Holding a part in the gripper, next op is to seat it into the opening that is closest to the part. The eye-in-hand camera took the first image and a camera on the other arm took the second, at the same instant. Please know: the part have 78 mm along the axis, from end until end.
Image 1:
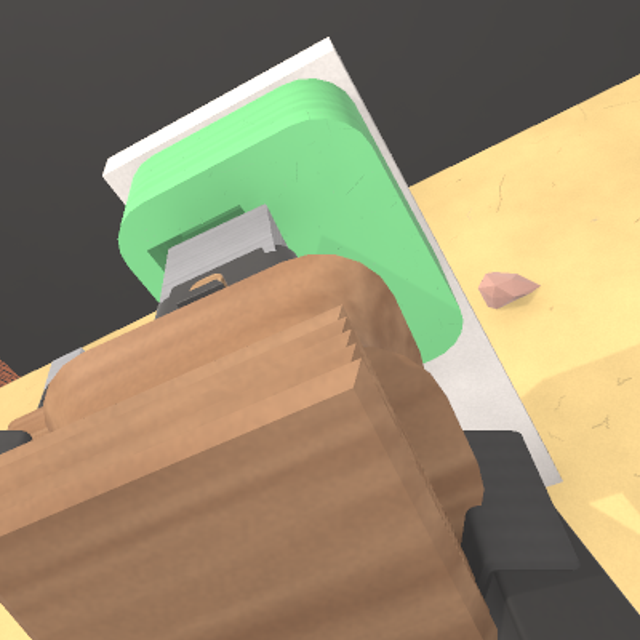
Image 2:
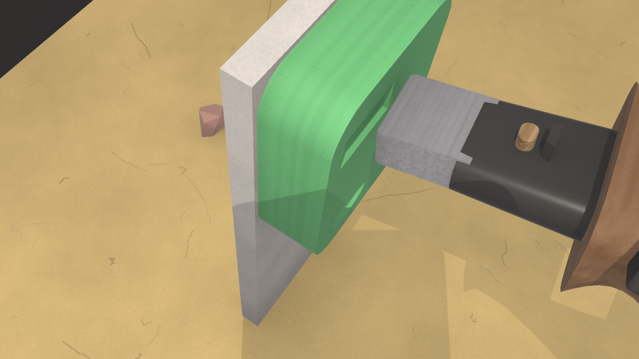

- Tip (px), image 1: (228, 246)
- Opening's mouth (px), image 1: (206, 247)
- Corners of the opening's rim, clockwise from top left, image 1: (146, 250), (239, 204), (267, 244), (176, 287)
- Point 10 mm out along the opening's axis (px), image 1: (205, 277)
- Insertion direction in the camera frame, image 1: [-0.01, -0.51, 0.86]
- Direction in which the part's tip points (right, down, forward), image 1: [-0.03, -0.33, 0.94]
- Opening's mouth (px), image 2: (367, 124)
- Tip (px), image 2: (392, 116)
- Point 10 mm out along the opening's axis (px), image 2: (403, 145)
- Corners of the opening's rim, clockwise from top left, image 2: (395, 79), (387, 108), (340, 169), (345, 143)
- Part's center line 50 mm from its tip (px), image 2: (605, 186)
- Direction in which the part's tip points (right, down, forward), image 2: [-0.89, -0.33, 0.30]
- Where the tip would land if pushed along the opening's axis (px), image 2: (379, 109)
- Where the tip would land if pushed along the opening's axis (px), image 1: (228, 235)
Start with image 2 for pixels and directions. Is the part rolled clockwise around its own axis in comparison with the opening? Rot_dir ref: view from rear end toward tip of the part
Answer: Yes
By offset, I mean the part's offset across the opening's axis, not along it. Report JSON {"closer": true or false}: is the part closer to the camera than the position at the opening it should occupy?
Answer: {"closer": false}
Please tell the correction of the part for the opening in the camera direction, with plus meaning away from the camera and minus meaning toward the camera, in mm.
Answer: -2.9 mm
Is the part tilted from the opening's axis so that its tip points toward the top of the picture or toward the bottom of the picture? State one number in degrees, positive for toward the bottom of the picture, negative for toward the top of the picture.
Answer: 11
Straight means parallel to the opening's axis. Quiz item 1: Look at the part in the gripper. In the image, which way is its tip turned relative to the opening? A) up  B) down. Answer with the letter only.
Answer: B
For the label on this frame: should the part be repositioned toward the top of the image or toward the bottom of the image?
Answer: Bottom
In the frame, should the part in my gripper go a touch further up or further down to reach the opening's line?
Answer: down
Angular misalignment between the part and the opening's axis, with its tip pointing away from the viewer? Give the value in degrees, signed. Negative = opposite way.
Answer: 4
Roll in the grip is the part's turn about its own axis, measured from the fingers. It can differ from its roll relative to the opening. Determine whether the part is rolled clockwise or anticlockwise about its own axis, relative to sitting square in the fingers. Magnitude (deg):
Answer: Anticlockwise, 26°
